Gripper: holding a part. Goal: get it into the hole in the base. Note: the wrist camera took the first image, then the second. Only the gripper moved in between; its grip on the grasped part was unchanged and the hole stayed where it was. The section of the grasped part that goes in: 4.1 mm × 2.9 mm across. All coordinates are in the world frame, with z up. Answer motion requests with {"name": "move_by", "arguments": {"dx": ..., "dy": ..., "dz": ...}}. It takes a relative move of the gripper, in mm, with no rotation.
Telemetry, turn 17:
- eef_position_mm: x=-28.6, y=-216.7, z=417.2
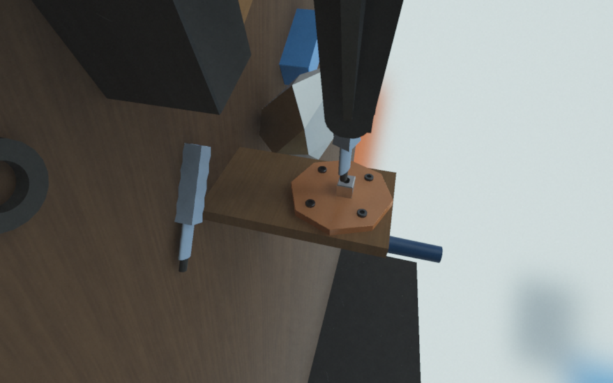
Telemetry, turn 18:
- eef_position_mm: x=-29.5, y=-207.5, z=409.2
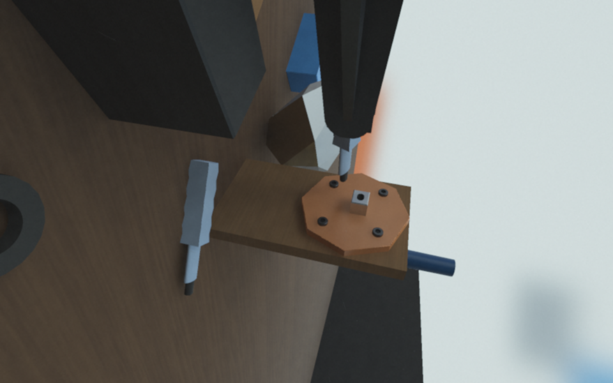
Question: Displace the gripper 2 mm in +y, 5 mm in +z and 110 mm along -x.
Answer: {"name": "move_by", "arguments": {"dx": -110.0, "dy": 2.0, "dz": 5.0}}

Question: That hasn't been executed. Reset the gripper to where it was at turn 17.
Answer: {"name": "move_by", "arguments": {"dx": 0.9, "dy": -9.2, "dz": 8.0}}
